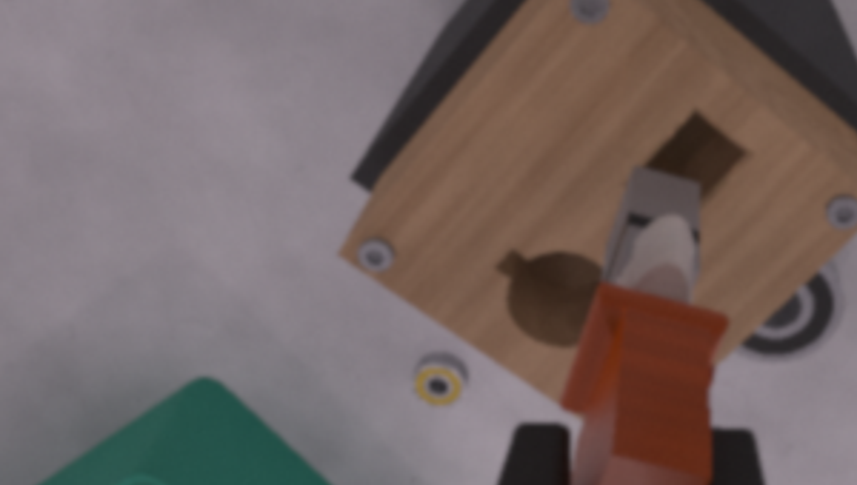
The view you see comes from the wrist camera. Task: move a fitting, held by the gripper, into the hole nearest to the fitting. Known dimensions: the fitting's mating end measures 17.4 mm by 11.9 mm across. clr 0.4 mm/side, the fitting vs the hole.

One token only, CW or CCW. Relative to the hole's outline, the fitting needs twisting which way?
CW
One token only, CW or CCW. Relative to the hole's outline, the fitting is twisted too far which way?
CCW
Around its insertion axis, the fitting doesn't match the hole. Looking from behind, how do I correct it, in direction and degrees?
Clockwise by 23°
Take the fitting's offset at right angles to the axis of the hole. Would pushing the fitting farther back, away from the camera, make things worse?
Yes
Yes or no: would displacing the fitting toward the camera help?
Yes
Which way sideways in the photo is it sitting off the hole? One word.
left
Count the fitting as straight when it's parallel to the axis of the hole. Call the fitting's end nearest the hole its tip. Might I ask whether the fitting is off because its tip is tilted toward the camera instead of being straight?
Yes
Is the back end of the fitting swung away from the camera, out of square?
Yes
